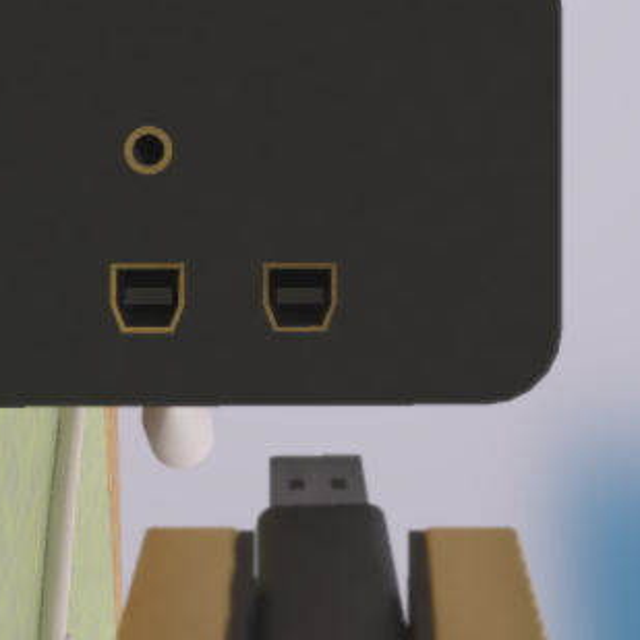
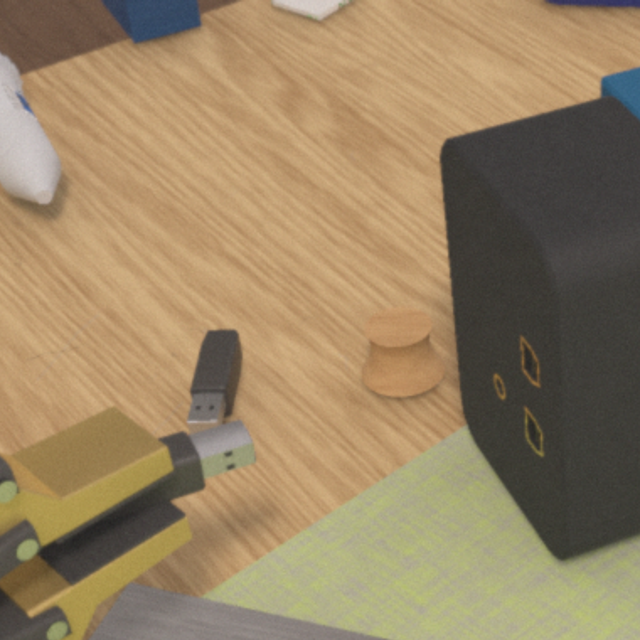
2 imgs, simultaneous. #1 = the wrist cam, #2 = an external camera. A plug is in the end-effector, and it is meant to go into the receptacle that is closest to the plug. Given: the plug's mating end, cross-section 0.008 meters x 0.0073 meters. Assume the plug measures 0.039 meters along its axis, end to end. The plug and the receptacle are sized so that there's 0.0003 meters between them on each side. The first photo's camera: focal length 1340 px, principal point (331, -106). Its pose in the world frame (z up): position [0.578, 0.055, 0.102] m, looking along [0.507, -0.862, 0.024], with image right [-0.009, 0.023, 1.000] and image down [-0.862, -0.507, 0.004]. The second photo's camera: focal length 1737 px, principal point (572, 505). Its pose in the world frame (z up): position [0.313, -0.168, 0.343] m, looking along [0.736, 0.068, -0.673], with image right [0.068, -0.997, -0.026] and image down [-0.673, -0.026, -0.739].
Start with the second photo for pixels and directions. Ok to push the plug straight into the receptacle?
Not yet. Tilt the plug's back end 3 degrees to the far side, pivoting on its leading end. Move the plug 1.8 mm toward the bottom of the picture. Then slide it straight in.
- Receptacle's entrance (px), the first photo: (299, 297)
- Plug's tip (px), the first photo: (314, 495)
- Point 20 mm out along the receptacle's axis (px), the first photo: (300, 344)
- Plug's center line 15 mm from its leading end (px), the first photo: (322, 587)
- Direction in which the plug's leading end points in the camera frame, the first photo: [-0.05, -0.02, 1.00]
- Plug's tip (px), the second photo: (249, 442)
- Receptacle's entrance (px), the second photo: (530, 363)
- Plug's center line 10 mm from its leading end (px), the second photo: (204, 456)
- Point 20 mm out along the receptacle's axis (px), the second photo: (448, 389)
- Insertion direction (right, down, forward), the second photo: [0.90, -0.31, 0.30]
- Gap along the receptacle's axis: 65.7 mm
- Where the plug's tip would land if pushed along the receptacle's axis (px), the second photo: (527, 356)
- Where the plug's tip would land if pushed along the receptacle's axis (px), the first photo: (308, 287)
